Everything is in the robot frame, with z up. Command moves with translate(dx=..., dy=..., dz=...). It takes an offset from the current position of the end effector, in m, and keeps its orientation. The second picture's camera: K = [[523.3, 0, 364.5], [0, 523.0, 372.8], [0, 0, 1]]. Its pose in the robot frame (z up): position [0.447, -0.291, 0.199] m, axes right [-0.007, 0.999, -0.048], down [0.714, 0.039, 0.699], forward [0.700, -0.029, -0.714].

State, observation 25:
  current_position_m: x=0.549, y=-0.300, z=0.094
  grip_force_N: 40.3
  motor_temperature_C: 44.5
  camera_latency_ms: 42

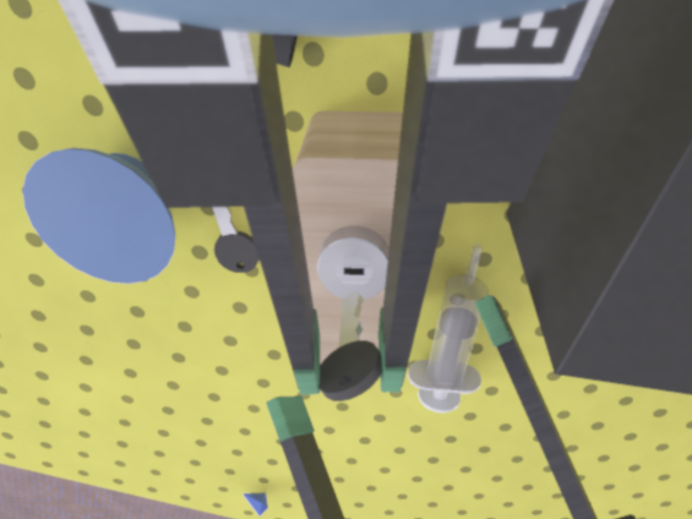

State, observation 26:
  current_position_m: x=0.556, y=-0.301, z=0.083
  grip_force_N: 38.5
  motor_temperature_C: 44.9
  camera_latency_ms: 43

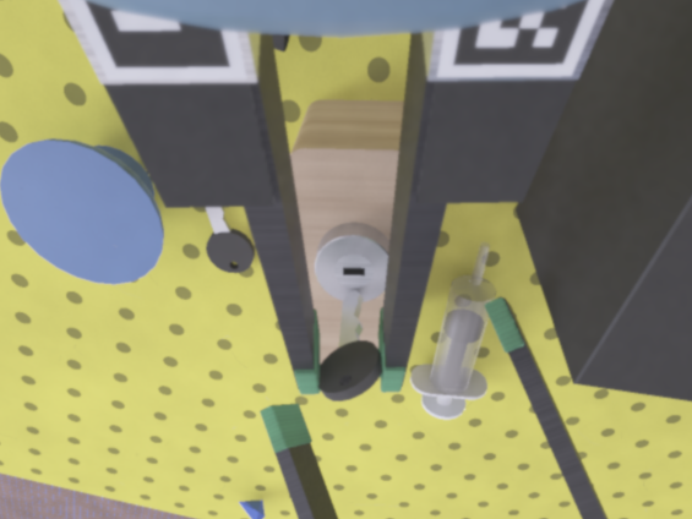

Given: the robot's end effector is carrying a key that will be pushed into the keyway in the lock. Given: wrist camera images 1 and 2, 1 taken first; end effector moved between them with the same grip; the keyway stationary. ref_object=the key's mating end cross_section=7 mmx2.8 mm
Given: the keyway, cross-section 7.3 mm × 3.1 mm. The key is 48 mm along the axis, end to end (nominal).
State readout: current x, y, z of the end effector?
x=0.556, y=-0.301, z=0.083

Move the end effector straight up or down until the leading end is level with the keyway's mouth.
translate(dx=0.000, dy=0.000, dz=0.000)

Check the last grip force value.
38.5 N

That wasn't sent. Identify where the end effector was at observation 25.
x=0.549, y=-0.300, z=0.094
